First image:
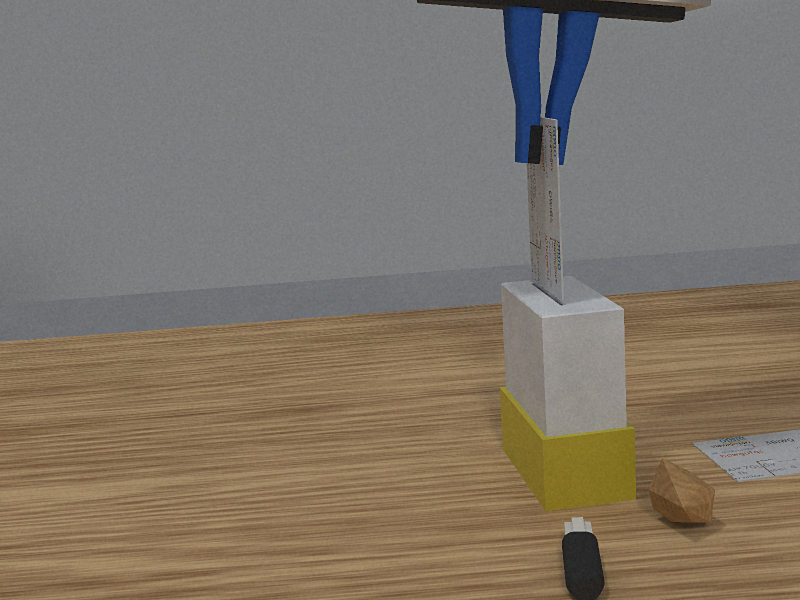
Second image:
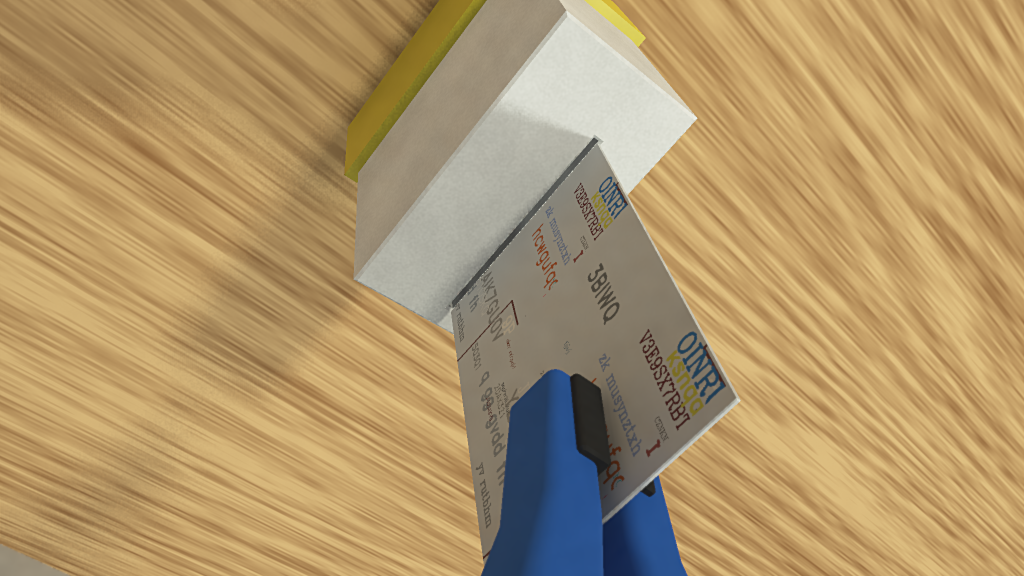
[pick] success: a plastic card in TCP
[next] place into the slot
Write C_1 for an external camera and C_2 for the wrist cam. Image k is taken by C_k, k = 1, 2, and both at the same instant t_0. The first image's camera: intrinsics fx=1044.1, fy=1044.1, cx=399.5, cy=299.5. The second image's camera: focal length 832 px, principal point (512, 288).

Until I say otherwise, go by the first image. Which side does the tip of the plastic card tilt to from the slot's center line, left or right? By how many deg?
0°
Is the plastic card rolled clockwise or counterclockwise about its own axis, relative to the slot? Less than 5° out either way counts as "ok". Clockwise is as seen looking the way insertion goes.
ok
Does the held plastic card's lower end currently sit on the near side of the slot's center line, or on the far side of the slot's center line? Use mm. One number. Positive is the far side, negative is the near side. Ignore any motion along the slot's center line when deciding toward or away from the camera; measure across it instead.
-0.2
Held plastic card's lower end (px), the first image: (546, 289)
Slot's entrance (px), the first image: (546, 292)
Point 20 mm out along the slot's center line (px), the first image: (545, 254)
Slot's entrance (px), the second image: (520, 228)
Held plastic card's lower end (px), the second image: (521, 232)
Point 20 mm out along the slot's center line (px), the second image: (533, 274)
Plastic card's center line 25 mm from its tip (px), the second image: (539, 291)
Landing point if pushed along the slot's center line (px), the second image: (520, 228)
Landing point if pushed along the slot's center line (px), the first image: (547, 293)
